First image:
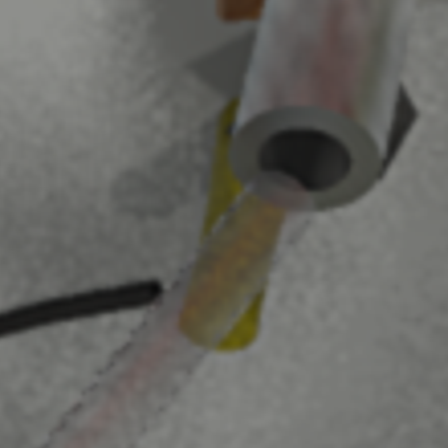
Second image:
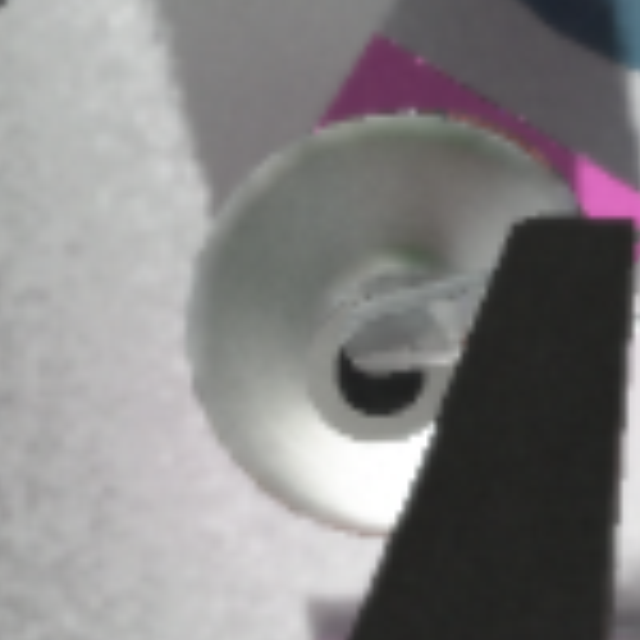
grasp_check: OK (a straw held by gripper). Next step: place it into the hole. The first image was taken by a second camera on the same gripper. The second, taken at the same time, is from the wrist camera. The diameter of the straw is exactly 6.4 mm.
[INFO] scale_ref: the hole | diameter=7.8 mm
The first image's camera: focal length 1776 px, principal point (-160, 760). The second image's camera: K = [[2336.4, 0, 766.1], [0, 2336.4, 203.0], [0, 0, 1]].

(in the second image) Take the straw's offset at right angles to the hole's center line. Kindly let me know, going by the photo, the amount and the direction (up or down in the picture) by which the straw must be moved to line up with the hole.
Down, 3.2 mm
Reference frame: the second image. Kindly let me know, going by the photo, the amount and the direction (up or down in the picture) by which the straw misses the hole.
Up, 3.2 mm
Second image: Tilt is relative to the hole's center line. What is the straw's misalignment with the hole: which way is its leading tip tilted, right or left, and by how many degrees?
Left, 20 degrees
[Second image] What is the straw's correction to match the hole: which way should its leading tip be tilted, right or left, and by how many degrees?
Right, 20 degrees
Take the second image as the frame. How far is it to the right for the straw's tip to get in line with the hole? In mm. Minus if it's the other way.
0.1
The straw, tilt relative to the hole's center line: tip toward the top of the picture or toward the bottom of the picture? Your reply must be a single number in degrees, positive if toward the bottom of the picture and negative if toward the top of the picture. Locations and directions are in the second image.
9
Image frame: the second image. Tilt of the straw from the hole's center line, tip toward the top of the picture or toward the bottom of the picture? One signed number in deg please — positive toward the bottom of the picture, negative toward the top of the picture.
9
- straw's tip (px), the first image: (283, 199)
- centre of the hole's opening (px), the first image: (304, 160)
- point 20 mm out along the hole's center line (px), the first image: (259, 355)
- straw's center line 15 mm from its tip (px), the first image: (185, 324)
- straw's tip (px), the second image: (378, 336)
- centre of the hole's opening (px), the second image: (380, 371)
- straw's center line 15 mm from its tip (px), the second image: (432, 324)
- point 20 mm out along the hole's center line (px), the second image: (365, 401)
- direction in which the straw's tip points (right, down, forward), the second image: [-0.44, 0.11, 0.89]
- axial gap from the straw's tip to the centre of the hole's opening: 1.8 mm
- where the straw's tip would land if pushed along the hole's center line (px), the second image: (379, 334)
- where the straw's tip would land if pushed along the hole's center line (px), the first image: (287, 183)
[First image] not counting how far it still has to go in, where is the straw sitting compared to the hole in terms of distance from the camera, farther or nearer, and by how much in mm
farther, 3.1 mm
